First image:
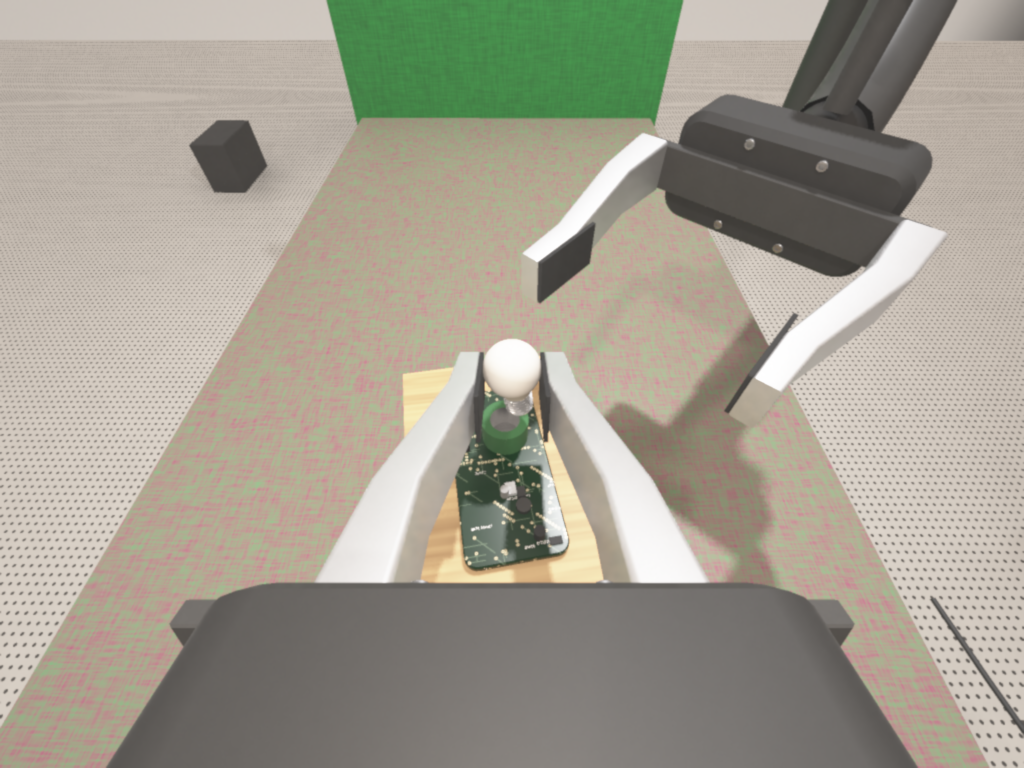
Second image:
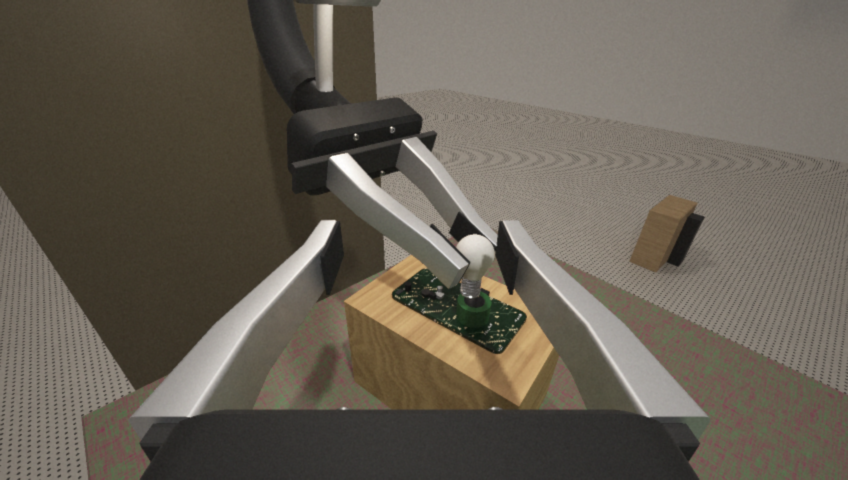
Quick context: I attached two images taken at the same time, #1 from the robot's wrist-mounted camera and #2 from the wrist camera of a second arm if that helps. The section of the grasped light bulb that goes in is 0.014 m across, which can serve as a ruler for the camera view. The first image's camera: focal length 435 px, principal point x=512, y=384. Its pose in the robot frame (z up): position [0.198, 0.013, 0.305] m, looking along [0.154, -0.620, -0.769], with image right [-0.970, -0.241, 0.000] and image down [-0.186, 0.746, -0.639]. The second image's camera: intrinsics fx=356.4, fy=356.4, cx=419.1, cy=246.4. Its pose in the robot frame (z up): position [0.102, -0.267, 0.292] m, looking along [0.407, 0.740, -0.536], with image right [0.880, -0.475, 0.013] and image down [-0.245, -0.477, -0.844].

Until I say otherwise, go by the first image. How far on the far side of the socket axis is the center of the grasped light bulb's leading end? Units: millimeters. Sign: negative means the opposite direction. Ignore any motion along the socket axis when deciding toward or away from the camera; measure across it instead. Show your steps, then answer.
The first image: lower end at x=519, y=404, socket at x=504, y=419
The second image: lower end at x=469, y=293, socket at x=474, y=300
Let g be the gap along the axis, d the offset away from the first image's camera, and s the offset to the right in the first image
s ≈ 7.4 mm
In the first image it looks 7.1 mm out along the axis: 0.58 g + 0.82 d - 0.02 s = 7.1
In the second image it looks 4.7 mm out along the axis: 0.76 g - 0.38 d - 0.52 s = 4.7
Solving: g = 11.6 mm, d = 0.7 mm
=> 0.7
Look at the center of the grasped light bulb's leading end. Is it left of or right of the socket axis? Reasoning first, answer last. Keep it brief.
Lower end at x=519, y=404, socket at x=504, y=419
Gap along the axis ≈ 11.6 mm
Pushed straight in, it lands at x=519, y=418
Its miss has a component of 14.3 px right
Scale that way ≈ 1.93 px/mm
Offset = 14.3 / 1.93 = 7.4 mm
=> right
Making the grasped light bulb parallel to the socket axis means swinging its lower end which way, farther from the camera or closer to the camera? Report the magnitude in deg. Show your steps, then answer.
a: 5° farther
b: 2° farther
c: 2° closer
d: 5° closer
If it were straight, the grasped light bulb would be seen about 37° from end-on
It's seen about 32° from end-on
Its rear end leans 37 - 32 = 5° closer to the camera, so its lower end points farther from the camera
=> d
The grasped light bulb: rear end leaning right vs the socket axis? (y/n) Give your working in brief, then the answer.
Lower end at x=519, y=404
30 mm back along its center line: x=512, y=368
If it were straight, that would be at x=520, y=364
The difference has a component of 8.4 px left
At about 2.25 px/mm, that's 8.4 / 2.25 = 3.7 mm
Its rear end leans asin(3.7 / 30) = 7° that way, so its lower end points right
=> no
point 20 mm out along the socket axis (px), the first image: x=504, y=395
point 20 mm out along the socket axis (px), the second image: x=477, y=278
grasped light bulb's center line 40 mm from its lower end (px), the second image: x=476, y=240
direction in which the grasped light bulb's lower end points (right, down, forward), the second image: [-0.05, 0.91, 0.40]
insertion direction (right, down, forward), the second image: [-0.01, 0.84, 0.54]
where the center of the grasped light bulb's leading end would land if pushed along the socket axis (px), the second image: x=468, y=305
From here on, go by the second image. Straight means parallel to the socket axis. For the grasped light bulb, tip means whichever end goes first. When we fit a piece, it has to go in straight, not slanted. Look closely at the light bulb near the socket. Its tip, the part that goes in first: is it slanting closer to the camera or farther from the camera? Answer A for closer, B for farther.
A
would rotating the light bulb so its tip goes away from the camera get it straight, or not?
yes
